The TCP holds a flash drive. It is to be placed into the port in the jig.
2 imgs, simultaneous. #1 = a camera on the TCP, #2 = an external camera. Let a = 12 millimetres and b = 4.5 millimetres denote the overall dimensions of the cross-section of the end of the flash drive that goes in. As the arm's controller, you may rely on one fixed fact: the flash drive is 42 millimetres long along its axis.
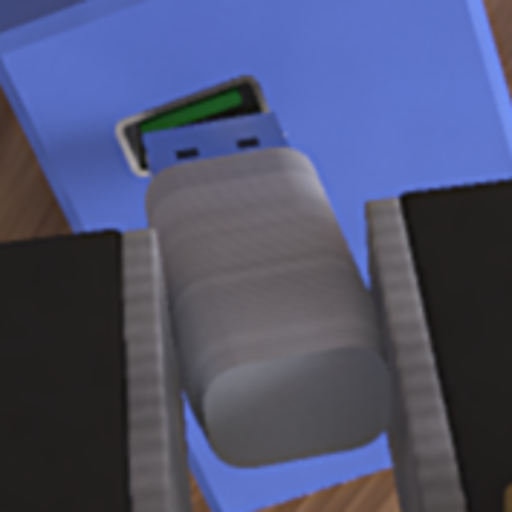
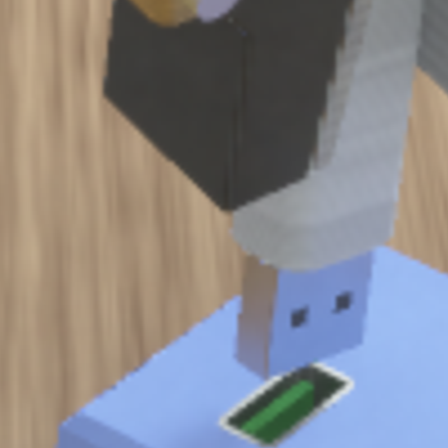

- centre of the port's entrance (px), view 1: [194, 126]
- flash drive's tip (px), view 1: [211, 144]
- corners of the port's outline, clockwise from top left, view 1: [120, 126], [250, 79], [268, 126], [141, 172]
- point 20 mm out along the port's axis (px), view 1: [210, 239]
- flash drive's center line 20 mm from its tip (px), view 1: [246, 251]
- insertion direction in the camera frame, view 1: [-0.07, -0.57, 0.82]
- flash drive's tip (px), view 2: [298, 353]
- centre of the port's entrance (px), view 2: [286, 402]
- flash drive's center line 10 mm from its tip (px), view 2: [309, 256]
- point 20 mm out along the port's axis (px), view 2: [303, 218]
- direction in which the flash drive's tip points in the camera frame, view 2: [-0.09, 0.90, 0.42]
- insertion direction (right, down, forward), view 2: [-0.06, 0.87, 0.49]
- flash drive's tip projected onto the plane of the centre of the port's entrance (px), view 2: [294, 395]
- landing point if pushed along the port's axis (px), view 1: [208, 120]
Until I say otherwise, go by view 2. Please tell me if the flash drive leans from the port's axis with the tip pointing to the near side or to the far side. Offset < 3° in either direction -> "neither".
near side
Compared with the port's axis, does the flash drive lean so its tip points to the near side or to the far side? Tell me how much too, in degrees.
5° to the near side
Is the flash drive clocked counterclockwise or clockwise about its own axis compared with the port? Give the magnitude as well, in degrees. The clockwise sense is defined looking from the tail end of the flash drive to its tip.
13° clockwise
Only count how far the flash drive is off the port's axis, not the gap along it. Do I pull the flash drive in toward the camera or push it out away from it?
Pull it in toward the camera, 1.2 mm.
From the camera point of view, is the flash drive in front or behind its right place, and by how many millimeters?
Behind, 1.2 mm
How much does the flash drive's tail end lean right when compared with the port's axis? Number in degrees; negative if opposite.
+1
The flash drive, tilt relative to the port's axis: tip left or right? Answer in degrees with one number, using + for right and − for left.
-1
